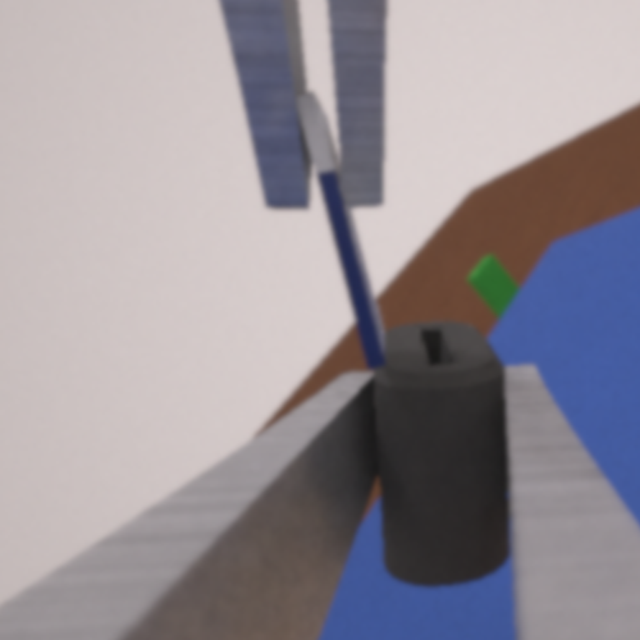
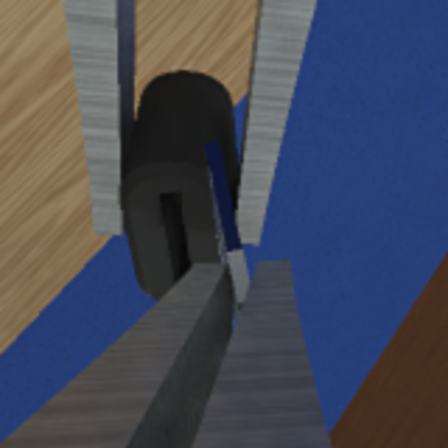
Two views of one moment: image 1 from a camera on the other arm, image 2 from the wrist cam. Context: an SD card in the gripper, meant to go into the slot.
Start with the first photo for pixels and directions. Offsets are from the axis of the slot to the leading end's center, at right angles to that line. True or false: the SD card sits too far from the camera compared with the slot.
False

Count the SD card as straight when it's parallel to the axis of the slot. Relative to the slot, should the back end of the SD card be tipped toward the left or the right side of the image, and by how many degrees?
Toward the right side, 12 degrees

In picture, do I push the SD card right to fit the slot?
Yes
